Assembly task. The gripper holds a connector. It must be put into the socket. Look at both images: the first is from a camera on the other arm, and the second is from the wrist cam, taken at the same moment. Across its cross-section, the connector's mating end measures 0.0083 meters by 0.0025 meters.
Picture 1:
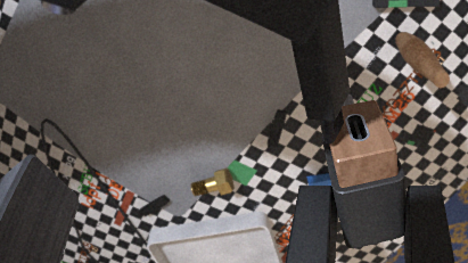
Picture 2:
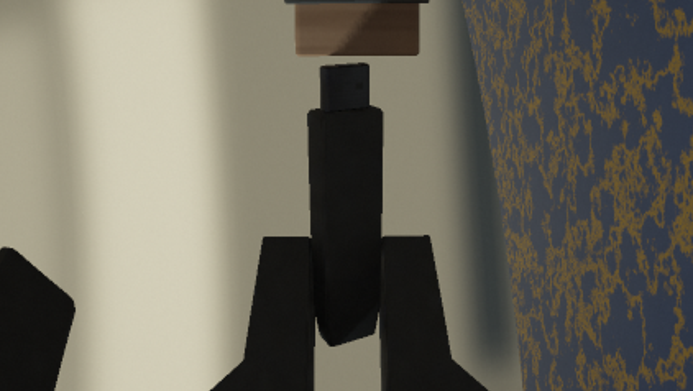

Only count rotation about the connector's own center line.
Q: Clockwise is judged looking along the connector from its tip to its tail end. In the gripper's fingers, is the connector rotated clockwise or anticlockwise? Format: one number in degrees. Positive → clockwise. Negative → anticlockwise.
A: -27.8
